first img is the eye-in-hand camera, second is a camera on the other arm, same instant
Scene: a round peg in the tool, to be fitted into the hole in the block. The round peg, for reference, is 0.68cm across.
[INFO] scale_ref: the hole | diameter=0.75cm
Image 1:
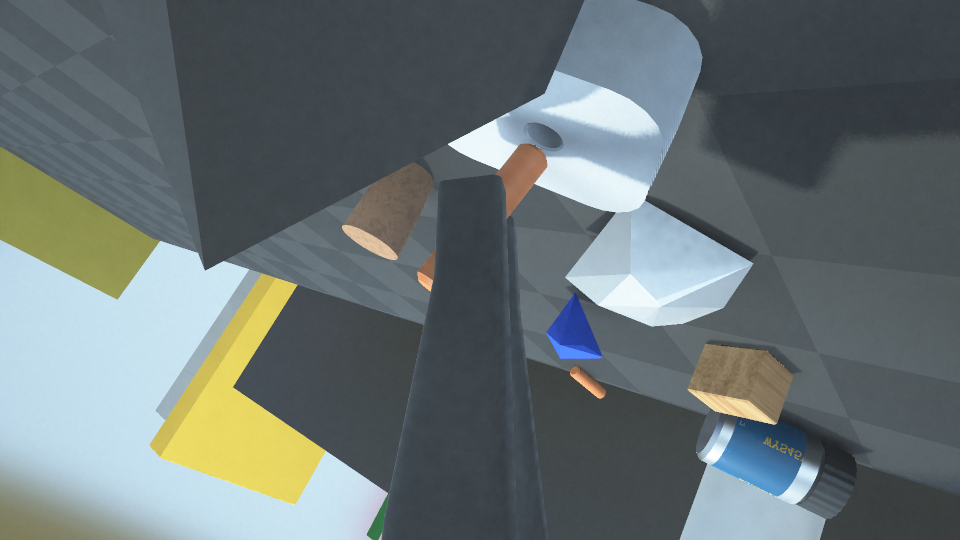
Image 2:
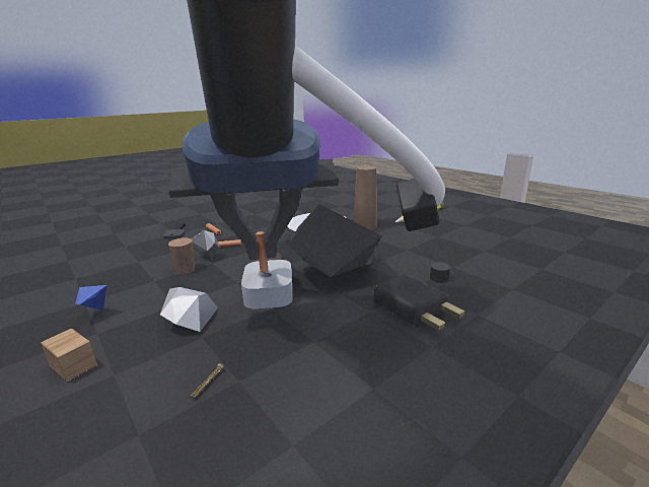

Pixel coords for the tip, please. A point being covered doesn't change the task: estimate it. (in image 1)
[536, 152]
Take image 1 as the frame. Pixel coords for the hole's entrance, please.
[543, 137]
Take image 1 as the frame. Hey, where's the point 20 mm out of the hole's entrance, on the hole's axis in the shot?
[496, 223]
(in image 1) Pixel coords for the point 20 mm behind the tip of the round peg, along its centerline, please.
[473, 231]
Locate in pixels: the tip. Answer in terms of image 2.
[264, 272]
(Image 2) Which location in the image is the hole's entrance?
[266, 274]
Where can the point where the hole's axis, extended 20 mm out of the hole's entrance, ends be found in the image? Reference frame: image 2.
[264, 252]
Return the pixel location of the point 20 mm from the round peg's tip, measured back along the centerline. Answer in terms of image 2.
[261, 248]
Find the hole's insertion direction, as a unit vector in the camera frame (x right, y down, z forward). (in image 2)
[0.03, 0.92, 0.38]
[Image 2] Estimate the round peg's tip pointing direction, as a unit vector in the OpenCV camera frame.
[0.07, 0.97, 0.22]
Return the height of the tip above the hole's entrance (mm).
2.6 mm
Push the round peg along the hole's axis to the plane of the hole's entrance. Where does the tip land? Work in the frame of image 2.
[264, 274]
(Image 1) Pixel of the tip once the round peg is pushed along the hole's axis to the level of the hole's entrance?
[541, 141]
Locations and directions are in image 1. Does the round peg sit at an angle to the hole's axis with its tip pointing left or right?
Right
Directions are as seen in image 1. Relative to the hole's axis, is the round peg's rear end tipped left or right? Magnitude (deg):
Left, 9°
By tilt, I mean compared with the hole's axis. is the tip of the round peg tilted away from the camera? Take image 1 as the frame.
no
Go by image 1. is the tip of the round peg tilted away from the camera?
no
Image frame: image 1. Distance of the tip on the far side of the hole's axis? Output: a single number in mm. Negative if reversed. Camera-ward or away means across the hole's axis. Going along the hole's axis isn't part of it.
1.7
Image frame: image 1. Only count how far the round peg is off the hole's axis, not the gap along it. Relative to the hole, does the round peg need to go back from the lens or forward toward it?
Forward toward the lens, 1.7 mm.
